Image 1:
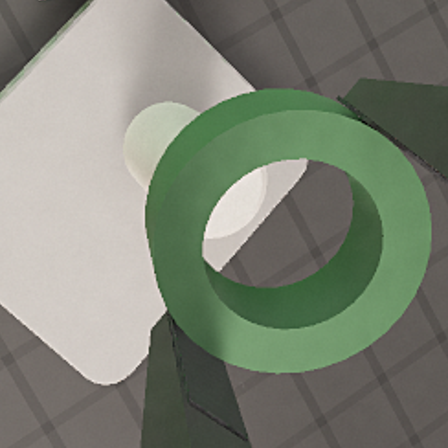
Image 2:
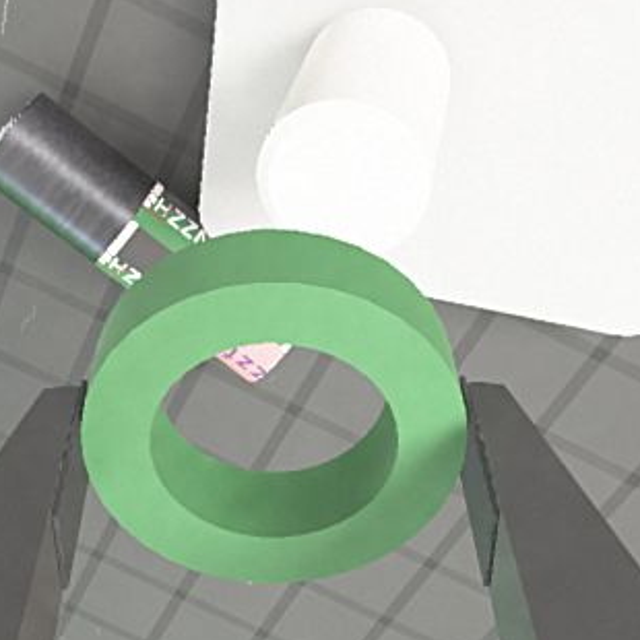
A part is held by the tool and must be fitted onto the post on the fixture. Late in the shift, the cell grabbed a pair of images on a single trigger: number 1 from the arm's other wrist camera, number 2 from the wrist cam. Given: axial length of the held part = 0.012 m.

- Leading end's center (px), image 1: x=272, y=211
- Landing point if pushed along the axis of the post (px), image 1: x=199, y=160
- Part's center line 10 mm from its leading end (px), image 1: x=290, y=241

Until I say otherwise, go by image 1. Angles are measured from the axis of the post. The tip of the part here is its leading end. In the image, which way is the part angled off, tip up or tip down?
Tip up

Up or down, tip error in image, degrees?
Up 9°
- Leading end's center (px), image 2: x=273, y=383
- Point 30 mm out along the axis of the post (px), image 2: x=304, y=296

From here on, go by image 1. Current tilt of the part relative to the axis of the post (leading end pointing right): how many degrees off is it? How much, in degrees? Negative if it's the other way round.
7

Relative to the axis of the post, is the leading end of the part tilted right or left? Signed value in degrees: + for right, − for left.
7
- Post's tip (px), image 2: x=340, y=188

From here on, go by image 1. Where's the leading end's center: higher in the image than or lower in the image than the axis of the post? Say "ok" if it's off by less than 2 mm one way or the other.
Higher

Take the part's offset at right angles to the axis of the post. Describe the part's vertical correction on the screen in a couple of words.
Move it down
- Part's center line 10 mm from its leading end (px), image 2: x=273, y=437
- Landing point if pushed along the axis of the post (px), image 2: x=325, y=226
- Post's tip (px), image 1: x=216, y=184

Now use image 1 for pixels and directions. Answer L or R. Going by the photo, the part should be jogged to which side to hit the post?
R

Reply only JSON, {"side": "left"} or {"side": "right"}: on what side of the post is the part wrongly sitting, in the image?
{"side": "left"}
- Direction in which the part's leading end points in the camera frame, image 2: [0.01, -0.54, 0.84]

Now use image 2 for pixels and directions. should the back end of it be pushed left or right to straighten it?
left

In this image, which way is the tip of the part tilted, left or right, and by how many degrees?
Left, 11 degrees
